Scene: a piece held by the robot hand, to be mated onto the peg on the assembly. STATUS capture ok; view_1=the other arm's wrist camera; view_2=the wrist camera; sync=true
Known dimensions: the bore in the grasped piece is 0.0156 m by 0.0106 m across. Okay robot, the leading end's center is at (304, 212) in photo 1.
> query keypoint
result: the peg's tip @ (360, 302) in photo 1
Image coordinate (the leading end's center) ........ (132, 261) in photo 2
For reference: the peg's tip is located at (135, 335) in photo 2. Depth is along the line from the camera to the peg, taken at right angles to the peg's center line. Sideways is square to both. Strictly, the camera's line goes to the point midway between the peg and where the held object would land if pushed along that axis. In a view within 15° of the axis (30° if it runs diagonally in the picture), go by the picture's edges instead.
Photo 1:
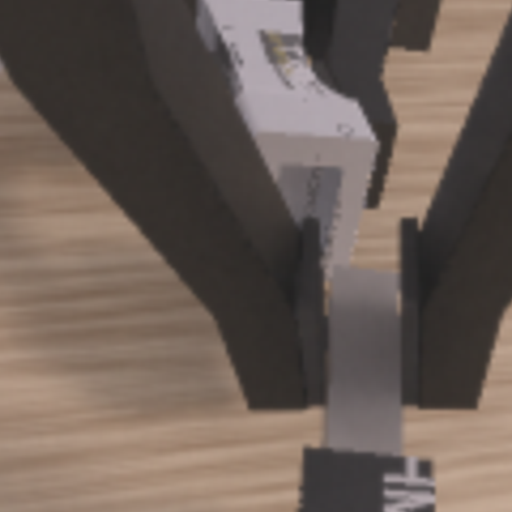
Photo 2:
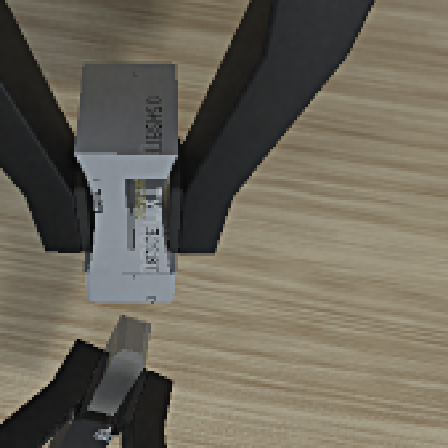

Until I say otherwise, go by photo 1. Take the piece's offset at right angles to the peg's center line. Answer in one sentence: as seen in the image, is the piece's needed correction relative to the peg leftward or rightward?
Its needed correction is rightward.
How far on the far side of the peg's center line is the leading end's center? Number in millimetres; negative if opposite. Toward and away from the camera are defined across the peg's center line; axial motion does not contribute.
2.9
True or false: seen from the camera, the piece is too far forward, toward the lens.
False
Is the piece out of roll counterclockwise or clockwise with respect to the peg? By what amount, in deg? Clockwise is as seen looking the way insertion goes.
6 deg counterclockwise
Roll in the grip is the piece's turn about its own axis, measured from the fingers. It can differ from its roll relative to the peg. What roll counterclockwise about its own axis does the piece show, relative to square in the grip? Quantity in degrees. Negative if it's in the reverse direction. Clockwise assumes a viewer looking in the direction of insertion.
0
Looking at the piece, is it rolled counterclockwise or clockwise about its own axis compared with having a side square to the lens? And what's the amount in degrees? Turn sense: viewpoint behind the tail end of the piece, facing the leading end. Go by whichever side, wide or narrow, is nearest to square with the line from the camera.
32 deg counterclockwise
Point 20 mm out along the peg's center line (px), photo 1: (360, 220)
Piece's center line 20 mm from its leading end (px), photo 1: (273, 141)
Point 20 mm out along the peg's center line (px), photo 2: (157, 295)
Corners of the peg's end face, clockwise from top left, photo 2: (128, 318), (146, 323), (141, 353), (123, 348)
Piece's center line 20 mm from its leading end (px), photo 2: (130, 197)
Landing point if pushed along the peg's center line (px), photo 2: (106, 317)
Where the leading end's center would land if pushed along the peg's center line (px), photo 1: (298, 315)
